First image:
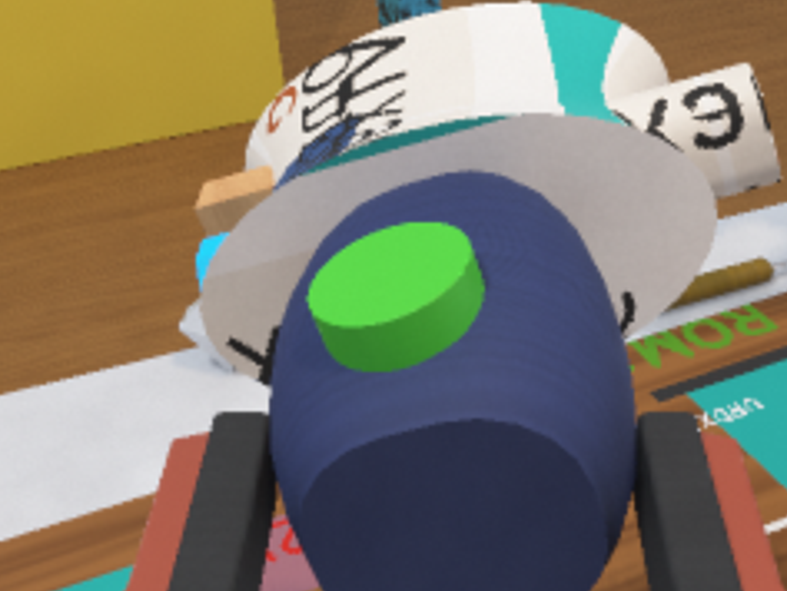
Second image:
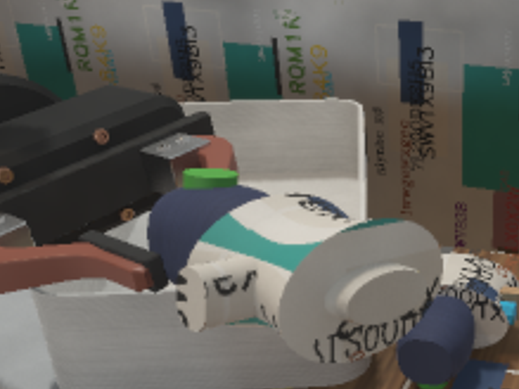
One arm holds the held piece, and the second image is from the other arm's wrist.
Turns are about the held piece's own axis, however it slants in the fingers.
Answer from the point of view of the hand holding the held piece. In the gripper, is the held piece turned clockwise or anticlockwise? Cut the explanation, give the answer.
Anticlockwise
